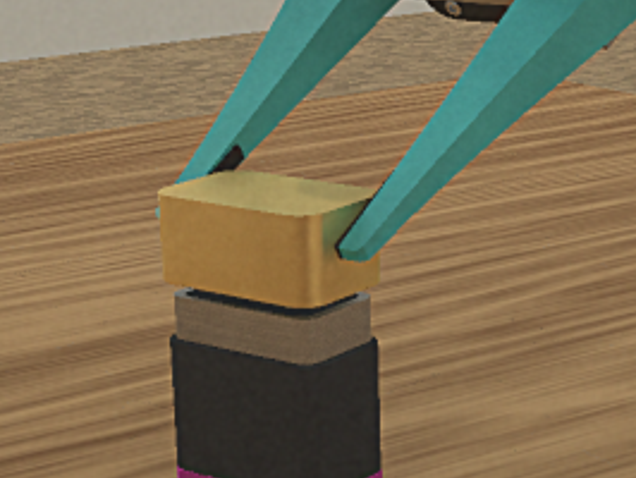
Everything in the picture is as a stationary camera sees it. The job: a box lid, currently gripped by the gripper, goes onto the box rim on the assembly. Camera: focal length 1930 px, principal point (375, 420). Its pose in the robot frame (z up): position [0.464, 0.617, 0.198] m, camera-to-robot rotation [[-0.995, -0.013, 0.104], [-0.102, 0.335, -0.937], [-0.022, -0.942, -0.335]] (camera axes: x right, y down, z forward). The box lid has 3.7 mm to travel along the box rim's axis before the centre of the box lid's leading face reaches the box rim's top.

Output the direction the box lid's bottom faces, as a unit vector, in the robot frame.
[0.00, 0.00, -1.00]
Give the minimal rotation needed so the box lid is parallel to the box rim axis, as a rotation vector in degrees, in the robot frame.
[0, 0, 0]
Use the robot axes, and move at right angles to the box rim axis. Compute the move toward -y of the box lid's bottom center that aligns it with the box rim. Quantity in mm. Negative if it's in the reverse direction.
0.0
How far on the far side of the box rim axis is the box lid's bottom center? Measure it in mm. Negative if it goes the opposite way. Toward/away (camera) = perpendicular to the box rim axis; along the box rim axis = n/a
0.0
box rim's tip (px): (271, 294)
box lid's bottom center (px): (271, 280)
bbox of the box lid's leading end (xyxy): [151, 252, 391, 311]
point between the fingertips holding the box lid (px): (255, 238)
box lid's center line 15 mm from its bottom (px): (268, 221)
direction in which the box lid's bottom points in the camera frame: [0.02, 0.94, 0.34]
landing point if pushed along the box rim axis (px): (271, 294)
